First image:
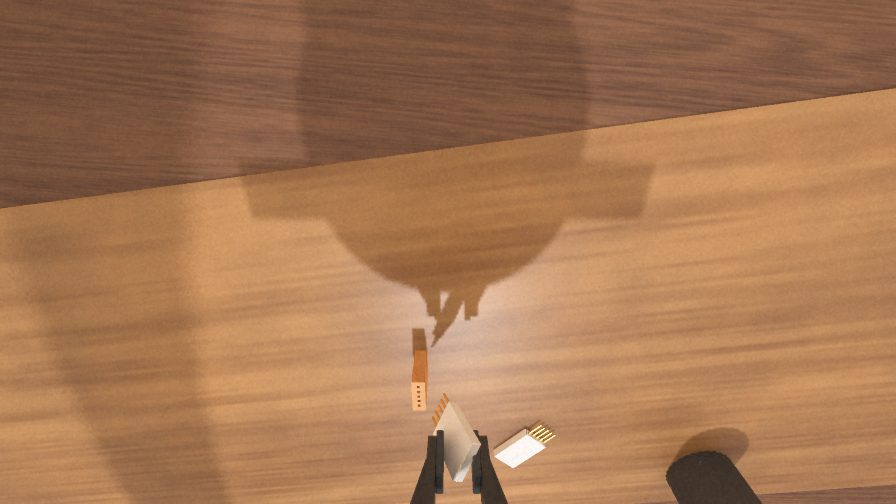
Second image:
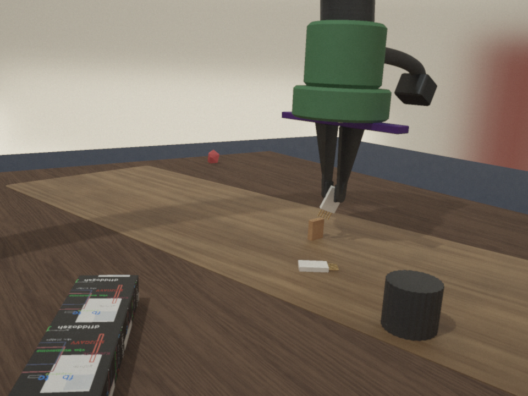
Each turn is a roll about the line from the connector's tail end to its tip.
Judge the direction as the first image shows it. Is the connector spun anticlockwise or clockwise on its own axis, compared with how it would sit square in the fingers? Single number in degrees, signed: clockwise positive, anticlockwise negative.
26
